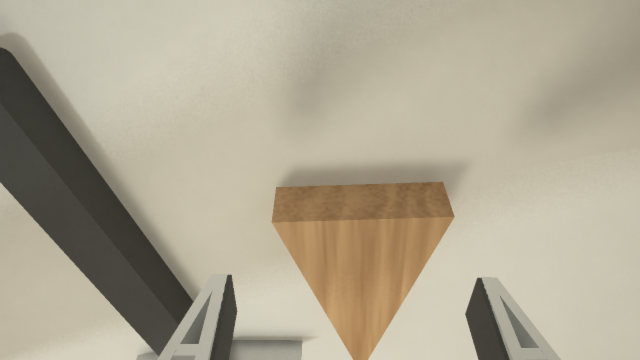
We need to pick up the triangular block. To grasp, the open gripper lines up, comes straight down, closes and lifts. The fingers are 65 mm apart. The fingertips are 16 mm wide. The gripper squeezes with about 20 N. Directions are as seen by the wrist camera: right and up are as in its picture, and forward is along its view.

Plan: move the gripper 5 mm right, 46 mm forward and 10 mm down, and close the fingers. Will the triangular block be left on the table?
Yes.

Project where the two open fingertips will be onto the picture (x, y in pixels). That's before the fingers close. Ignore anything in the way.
(271, 288) and (444, 290)

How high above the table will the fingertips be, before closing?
21 mm

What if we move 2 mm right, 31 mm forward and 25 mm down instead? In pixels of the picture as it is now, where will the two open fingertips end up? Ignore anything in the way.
(257, 345) and (447, 347)

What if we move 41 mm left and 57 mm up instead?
(84, 86) and (320, 89)

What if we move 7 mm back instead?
(230, 299) and (479, 302)

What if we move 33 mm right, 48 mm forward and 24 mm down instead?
(344, 324) and (515, 326)
